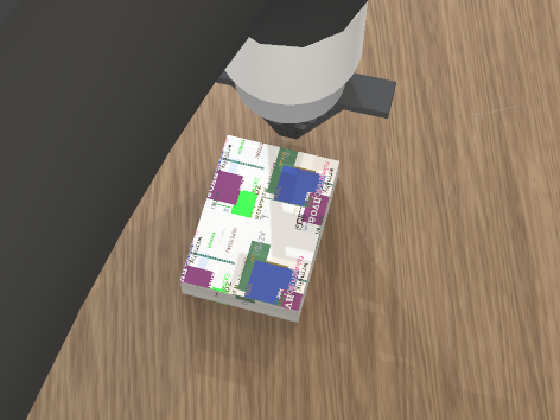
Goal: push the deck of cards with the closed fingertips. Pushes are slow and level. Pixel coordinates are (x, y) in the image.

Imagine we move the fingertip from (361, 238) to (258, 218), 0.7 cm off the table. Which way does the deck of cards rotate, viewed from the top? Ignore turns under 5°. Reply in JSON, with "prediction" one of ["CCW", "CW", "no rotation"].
{"prediction": "CCW"}
